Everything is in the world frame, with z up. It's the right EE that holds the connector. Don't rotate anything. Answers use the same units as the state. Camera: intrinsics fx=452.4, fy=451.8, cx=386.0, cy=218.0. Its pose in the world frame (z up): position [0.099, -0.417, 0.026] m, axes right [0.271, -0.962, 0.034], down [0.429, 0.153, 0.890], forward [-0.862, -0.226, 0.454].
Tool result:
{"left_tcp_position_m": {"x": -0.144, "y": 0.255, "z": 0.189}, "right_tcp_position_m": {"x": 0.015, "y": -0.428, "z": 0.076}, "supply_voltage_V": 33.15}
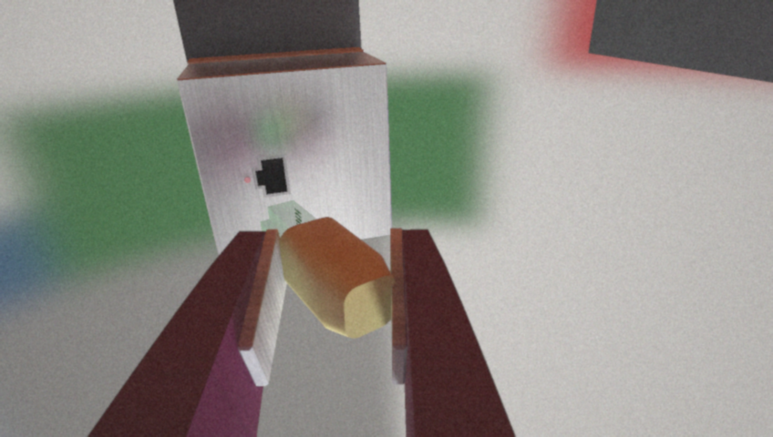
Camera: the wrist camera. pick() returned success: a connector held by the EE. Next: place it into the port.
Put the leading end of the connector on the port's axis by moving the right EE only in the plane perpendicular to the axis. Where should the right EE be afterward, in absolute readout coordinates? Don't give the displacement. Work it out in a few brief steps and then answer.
Now at {"x": 0.015, "y": -0.428, "z": 0.076}
Move by {"x": 0.000, "y": 0.000, "z": 0.003}
x: 0.015 + 0.000 = 0.015
y: -0.428 + 0.000 = -0.428
z: 0.076 + 0.003 = 0.079
Answer: {"x": 0.015, "y": -0.428, "z": 0.079}

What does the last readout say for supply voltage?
33.15 V

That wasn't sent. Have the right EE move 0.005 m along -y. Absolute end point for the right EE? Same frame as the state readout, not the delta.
{"x": 0.015, "y": -0.433, "z": 0.076}
